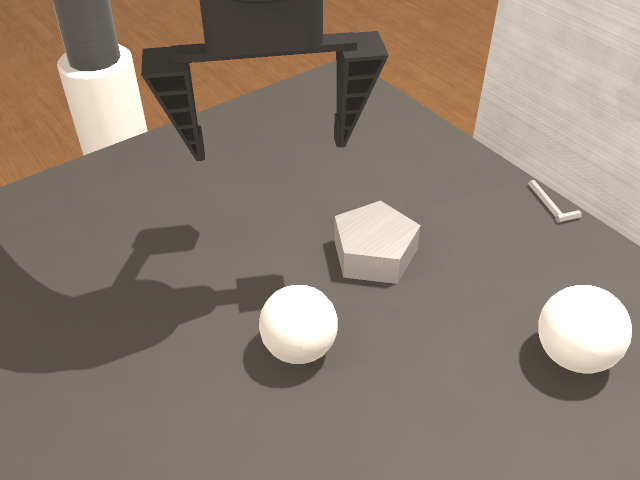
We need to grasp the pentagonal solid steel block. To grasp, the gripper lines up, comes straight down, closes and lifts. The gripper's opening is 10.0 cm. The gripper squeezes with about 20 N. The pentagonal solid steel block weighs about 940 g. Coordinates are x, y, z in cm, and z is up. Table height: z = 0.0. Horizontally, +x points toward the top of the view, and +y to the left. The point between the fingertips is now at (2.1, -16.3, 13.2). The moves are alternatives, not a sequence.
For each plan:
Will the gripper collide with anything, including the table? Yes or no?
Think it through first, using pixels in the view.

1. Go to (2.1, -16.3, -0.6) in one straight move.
Path of the gripper's tip: (270, 149) to (278, 273)
Height above the table: 13.2 cm to -0.6 cm
After 10.2 cm, a finger hits the pentagonal solid steel block at (338, 232).
Answer: Yes

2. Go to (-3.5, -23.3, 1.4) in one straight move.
Path of the gripper's tip: (270, 149) to (359, 306)
Height above the table: 13.2 cm to 1.4 cm
After 12.4 cm, a finger hits the ball at (285, 294).
Answer: Yes
